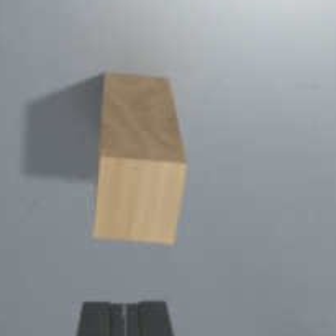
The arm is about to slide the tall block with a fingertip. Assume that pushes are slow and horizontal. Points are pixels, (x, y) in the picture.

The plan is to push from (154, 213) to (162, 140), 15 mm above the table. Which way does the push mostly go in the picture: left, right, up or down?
up

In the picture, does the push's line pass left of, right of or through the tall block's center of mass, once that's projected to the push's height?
Right of it

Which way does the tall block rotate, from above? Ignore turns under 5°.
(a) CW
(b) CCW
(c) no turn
b
